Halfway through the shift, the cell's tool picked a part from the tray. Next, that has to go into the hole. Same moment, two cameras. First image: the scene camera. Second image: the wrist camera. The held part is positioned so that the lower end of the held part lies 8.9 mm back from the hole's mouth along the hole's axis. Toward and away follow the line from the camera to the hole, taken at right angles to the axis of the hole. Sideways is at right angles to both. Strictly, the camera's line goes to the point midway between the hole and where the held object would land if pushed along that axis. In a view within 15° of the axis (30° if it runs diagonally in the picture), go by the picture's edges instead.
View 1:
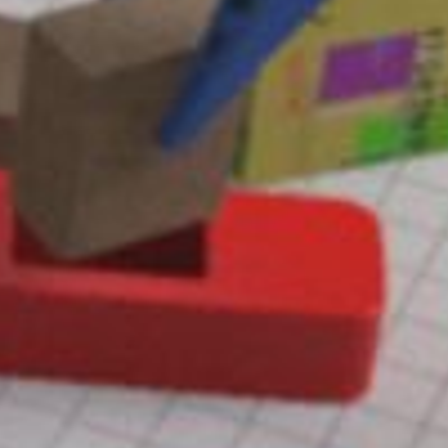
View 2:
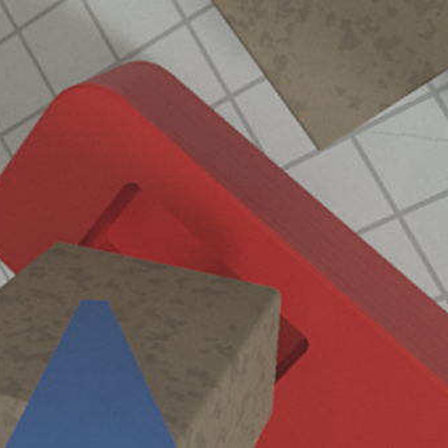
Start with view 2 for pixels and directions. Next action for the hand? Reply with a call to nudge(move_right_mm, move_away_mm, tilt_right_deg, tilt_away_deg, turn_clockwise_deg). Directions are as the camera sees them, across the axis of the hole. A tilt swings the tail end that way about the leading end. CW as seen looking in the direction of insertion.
nudge(-0.1, -0.4, -2, -1, 34)
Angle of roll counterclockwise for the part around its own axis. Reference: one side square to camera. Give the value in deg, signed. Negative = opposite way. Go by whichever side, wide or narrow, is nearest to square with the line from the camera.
32.7
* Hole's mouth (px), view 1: (110, 238)
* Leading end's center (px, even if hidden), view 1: (114, 207)
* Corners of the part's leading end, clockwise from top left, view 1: (6, 200), (164, 154), (221, 214), (61, 262)
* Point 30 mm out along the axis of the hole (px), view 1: (122, 127)
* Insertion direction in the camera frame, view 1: [-0.01, 0.78, 0.62]
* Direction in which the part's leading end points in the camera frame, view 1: [-0.04, 0.76, 0.65]
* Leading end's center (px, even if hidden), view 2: (159, 326)
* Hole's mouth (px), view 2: (179, 305)
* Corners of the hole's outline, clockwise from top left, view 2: (130, 177), (314, 344), (227, 431), (57, 269)
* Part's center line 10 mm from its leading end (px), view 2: (138, 351)
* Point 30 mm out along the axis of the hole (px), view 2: (110, 376)
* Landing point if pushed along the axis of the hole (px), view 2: (178, 306)
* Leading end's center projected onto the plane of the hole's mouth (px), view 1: (110, 239)
